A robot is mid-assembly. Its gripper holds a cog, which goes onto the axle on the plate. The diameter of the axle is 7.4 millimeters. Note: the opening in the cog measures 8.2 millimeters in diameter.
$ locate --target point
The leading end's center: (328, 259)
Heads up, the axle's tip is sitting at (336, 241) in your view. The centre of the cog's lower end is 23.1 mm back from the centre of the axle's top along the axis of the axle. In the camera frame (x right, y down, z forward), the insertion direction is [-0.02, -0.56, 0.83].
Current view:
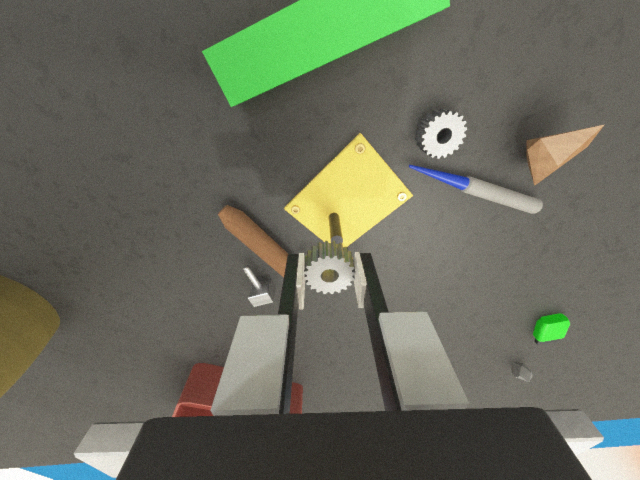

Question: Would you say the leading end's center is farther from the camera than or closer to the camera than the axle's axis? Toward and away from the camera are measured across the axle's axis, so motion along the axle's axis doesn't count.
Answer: Closer

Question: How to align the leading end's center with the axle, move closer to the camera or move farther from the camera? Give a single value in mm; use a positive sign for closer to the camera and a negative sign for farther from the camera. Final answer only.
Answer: -5.5
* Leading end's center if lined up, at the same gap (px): (340, 267)

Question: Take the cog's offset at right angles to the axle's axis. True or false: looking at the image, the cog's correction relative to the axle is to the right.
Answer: True

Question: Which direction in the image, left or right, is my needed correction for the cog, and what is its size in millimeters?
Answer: Right, 5.2 mm
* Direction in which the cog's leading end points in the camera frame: [-0.02, -0.56, 0.83]
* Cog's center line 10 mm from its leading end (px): (329, 274)
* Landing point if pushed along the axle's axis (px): (327, 233)
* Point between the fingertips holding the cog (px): (329, 263)
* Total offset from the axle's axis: 7.5 mm
